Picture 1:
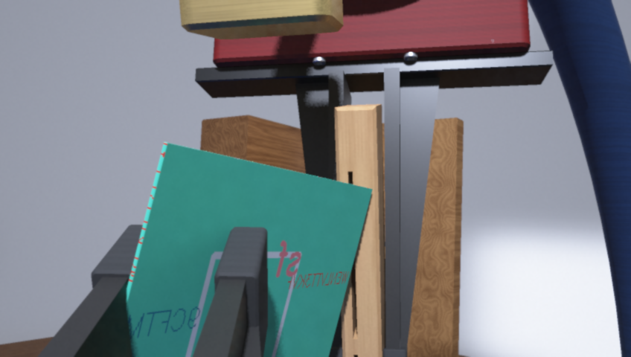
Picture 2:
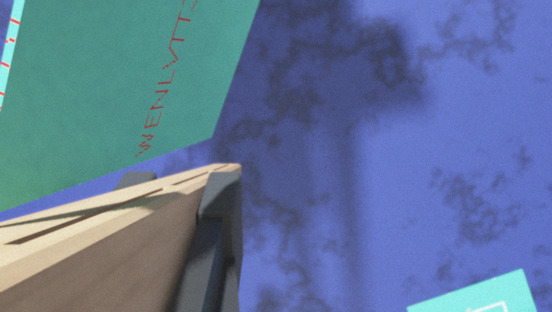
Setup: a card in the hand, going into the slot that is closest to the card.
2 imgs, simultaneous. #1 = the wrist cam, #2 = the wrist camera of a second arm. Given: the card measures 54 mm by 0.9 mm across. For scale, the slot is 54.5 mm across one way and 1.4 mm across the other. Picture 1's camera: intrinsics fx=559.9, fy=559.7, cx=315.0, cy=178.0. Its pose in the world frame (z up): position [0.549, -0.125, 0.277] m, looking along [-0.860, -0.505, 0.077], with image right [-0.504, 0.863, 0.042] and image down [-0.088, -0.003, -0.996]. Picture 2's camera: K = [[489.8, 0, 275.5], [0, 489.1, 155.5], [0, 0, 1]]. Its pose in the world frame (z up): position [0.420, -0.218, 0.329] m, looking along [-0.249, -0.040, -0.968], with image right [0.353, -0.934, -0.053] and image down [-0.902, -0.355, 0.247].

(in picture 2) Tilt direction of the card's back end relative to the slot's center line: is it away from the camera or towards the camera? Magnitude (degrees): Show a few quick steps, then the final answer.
If it were straight, the card would be seen about 88° from end-on
It's seen about 68° from end-on
Its back end leans 88 - 68 = 20° towards the camera, so its tip points away from the camera
Final answer: 20° towards
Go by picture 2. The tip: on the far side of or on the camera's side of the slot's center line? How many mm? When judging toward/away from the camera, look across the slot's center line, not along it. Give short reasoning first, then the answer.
Picture 2: tip at (133, 163), slot at (120, 204)
Picture 1: tip at (349, 273), slot at (352, 257)
Let g be the gap along the axis, d the offset away from picture 2's camera, and s the offset to the right in picture 2
s ≈ 1.8 mm
In picture 2 it looks 5.8 mm out along the axis: 0.99 g + 0.12 d = 5.8
In picture 1 it looks 5.2 mm out along the axis: 0.3 g + 0.76 d + 0.58 s = 5.2
Solving: g = 5.5 mm, d = 3.3 mm
Final answer: 3.3 mm to the far side
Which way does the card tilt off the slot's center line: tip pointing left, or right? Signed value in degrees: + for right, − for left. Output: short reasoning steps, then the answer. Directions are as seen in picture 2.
Tip at (133, 163)
20 mm back along its center line: (174, 30)
If it were straight, that would be at (133, 24)
The difference has a component of 39.1 px right
At about 7.47 px/mm, that's 39.1 / 7.47 = 5.2 mm
Its back end leans asin(5.2 / 20) = 15° that way, so its tip points left
Final answer: -15
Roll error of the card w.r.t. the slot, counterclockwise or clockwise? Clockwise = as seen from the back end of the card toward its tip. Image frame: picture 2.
clockwise
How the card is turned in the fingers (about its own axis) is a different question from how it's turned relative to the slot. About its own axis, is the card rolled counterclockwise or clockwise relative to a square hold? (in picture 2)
clockwise
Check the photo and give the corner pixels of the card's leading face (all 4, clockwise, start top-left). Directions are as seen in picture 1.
(369, 192), (371, 193), (329, 354), (326, 353)
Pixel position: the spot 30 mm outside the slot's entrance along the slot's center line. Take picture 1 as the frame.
(341, 289)
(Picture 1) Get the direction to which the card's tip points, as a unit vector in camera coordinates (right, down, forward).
[0.50, 0.11, 0.86]
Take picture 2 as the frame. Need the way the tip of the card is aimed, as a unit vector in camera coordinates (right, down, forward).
[-0.35, 0.90, 0.27]
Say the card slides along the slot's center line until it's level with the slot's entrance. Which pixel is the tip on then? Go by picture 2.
(133, 201)
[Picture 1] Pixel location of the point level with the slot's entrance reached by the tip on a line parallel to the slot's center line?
(351, 268)
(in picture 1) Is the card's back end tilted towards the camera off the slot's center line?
yes
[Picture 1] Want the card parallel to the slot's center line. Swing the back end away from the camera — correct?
yes
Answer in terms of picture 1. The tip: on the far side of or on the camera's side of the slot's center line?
far side
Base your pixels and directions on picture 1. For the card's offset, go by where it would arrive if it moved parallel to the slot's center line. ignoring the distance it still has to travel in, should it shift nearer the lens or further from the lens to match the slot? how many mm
nearer the lens, 3.7 mm
